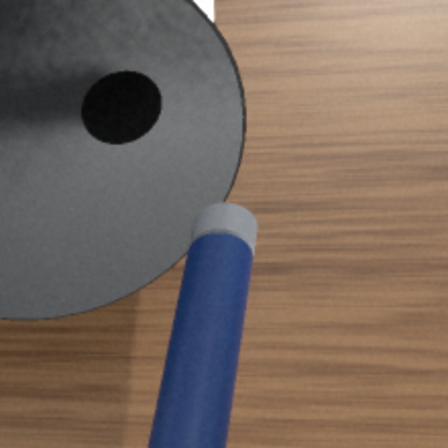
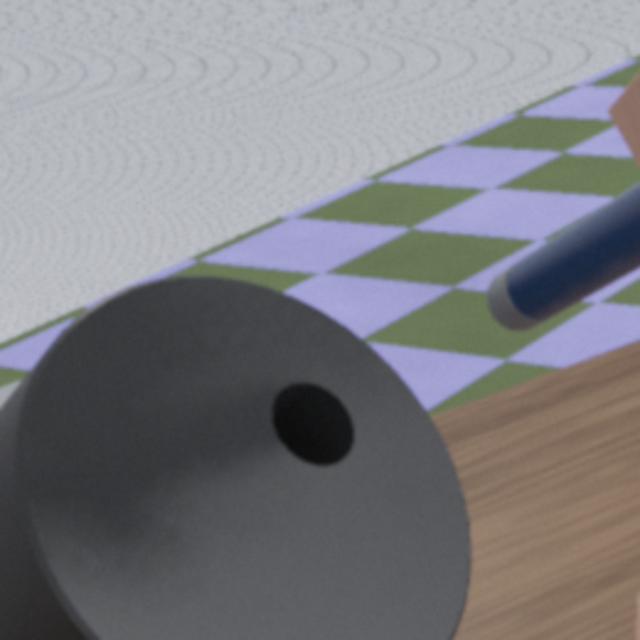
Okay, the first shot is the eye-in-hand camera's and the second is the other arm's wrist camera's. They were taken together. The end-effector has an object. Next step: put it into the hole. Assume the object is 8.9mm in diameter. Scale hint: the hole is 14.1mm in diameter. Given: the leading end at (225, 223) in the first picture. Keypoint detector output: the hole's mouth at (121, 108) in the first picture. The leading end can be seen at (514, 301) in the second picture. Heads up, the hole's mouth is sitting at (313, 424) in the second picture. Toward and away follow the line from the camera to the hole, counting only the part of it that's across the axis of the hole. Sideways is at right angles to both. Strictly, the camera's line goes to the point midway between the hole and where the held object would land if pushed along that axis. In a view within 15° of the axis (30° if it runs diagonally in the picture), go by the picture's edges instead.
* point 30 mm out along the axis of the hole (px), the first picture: (155, 169)
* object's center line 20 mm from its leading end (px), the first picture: (211, 305)
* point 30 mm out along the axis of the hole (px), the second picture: (412, 330)
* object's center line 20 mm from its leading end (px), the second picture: (570, 267)
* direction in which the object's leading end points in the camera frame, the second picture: [-0.35, 0.21, 0.91]
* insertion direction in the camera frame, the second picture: [-0.52, 0.47, 0.71]
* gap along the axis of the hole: 42.9 mm
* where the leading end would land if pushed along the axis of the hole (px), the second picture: (364, 436)
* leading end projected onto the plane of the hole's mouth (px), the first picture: (164, 126)
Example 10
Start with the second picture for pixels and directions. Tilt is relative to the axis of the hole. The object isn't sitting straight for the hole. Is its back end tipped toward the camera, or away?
Toward
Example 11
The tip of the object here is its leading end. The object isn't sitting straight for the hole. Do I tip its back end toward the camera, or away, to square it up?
Away
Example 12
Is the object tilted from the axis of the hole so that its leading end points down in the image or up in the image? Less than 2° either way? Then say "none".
up
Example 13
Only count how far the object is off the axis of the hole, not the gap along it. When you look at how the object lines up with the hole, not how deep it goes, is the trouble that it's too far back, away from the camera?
Yes
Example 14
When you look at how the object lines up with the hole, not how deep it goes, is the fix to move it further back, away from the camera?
No
